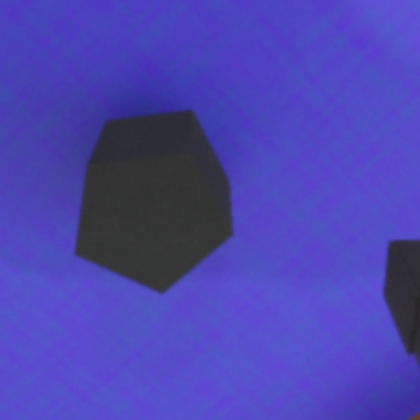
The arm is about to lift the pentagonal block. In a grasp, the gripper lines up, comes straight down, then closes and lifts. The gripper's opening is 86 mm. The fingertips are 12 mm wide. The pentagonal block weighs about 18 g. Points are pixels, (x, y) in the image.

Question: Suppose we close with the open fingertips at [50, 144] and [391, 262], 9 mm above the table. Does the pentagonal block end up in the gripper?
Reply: Yes
